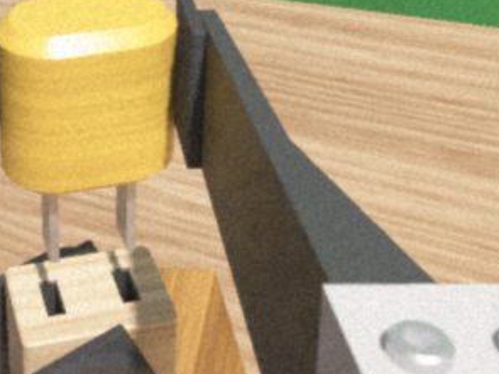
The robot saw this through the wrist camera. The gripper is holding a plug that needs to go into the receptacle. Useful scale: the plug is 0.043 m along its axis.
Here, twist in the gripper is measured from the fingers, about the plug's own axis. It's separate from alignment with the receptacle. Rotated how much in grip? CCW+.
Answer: +12°

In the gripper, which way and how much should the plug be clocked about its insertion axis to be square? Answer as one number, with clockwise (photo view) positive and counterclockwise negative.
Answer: 12°

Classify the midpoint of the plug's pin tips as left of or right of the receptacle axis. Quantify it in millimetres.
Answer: 0 mm

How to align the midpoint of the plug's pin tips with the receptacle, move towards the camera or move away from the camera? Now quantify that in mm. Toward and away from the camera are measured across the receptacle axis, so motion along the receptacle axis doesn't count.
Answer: 0 mm

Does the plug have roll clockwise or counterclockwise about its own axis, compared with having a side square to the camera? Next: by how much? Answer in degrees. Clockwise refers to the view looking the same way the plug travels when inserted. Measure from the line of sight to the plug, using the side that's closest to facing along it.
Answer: Counterclockwise, 14 degrees

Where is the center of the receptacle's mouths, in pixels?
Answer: (89, 291)

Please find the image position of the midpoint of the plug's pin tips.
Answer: (88, 245)

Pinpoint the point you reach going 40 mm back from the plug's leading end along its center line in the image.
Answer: (85, 31)

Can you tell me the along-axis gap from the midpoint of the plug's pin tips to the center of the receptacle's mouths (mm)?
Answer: 9 mm

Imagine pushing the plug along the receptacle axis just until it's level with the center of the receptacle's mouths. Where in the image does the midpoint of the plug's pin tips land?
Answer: (89, 290)

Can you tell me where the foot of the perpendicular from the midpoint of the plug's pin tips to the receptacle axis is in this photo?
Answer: (88, 246)

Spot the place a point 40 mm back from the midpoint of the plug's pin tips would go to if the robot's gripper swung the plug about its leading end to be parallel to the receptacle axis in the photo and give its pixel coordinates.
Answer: (86, 31)

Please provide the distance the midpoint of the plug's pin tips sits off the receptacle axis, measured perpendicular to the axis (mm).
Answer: 0 mm
